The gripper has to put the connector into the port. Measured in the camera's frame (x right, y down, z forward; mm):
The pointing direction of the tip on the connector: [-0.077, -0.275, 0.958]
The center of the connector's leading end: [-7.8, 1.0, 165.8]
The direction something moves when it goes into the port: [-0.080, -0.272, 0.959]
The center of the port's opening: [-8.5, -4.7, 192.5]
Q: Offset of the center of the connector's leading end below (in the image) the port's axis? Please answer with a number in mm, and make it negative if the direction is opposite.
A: -1.9
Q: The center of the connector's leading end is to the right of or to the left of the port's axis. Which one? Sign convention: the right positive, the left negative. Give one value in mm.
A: -1.5
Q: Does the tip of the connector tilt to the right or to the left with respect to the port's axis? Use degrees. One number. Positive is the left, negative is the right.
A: 0
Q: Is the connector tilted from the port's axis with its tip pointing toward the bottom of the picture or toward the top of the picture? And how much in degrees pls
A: 0°
